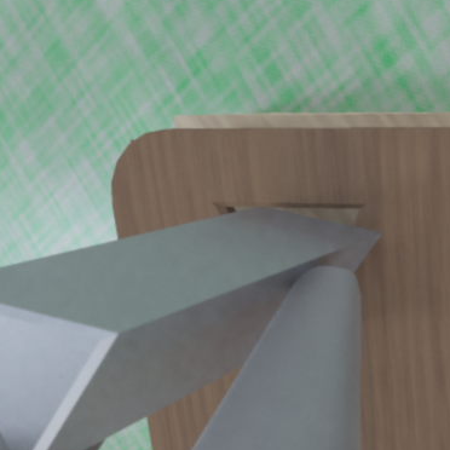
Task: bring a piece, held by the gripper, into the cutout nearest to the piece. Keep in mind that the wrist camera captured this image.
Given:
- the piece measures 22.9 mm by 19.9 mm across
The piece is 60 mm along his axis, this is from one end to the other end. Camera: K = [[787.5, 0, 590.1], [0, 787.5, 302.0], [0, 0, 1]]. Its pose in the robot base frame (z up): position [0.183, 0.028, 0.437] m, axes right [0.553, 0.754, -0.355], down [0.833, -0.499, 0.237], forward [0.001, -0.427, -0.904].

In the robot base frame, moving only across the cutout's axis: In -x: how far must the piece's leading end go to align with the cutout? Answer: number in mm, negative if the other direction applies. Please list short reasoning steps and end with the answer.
Move down in the image ≈ -2.4 mm, along [0.95, -0.29, -0.05]
Move away from the camera ≈ 5.3 mm, along [-0.28, -0.95, 0.16]
x: -2.4 × 0.95 + 5.3 × -0.28 = -3.8 mm
Answer: +3.8
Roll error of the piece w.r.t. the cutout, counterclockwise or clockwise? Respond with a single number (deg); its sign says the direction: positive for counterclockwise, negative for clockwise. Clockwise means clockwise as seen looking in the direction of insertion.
-10
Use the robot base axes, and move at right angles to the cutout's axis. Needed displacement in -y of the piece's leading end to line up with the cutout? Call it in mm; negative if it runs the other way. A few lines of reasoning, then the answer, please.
Move down in the image ≈ -2.4 mm, along [0.95, -0.29, -0.05]
Move away from the camera ≈ 5.3 mm, along [-0.28, -0.95, 0.16]
y: -2.4 × -0.29 + 5.3 × -0.95 = -4.3 mm
Answer: +4.3
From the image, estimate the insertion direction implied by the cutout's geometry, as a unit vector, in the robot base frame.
[-0.10, -0.14, -0.99]
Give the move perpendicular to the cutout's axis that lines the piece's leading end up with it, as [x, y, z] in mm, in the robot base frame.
[-3.7, -4.3, 1.0]
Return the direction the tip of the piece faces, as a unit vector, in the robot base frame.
[-0.10, -0.12, -0.99]
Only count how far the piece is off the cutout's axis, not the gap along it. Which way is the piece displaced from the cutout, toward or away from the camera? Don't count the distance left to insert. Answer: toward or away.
toward
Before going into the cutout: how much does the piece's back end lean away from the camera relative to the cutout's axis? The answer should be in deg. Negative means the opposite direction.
+1
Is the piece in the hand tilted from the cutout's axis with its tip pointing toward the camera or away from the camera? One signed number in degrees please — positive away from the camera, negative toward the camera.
-1
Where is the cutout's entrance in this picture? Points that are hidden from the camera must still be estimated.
(292, 251)
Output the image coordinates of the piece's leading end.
(320, 255)
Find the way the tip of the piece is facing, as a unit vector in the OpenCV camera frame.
[0.20, -0.26, 0.94]
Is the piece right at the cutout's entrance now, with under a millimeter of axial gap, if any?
Yes
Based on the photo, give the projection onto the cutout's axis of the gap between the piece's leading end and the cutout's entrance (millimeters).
0.7 mm
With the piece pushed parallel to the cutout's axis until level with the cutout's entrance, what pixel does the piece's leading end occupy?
(322, 254)
